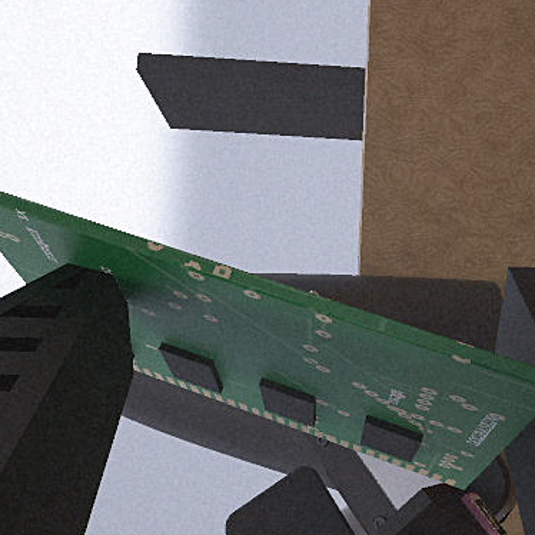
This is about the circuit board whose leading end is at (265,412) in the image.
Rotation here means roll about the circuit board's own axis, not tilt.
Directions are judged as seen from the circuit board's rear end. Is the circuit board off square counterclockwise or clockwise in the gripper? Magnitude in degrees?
Clockwise, 18°
